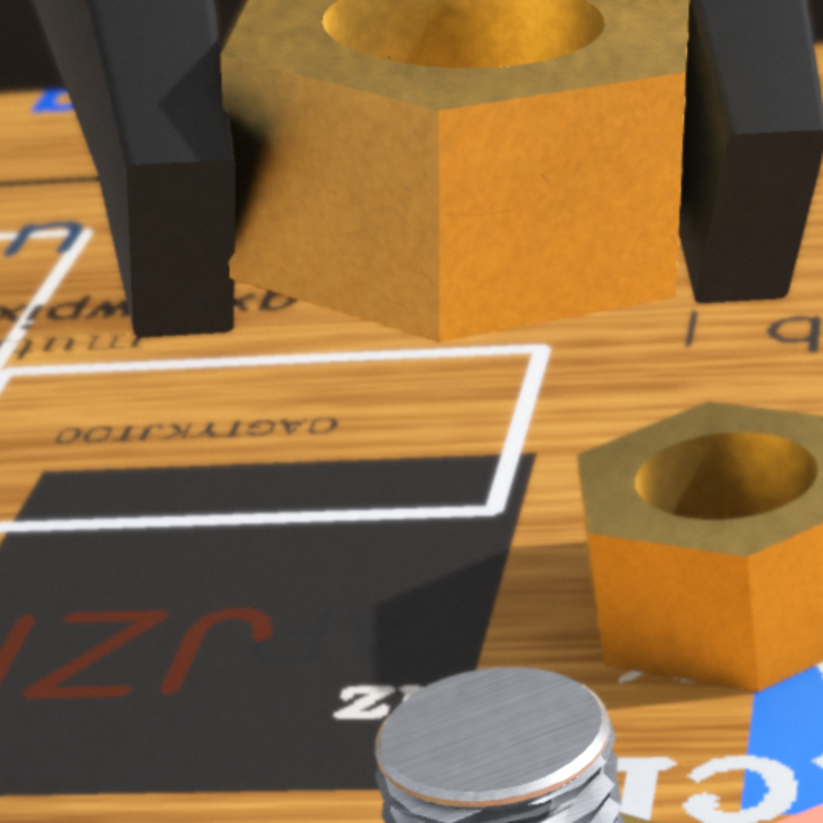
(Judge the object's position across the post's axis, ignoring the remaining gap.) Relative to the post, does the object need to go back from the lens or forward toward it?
Forward toward the lens, 1.3 mm.
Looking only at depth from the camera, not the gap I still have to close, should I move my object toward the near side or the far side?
Toward the near side.
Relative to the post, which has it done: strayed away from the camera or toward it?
away
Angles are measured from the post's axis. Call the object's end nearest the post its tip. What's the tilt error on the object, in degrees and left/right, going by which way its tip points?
7° left
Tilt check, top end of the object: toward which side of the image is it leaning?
Right
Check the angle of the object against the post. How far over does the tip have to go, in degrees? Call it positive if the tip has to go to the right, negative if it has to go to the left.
+7°
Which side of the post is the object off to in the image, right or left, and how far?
Right, 3.7 mm
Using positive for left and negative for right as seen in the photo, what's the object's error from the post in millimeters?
-3.7 mm
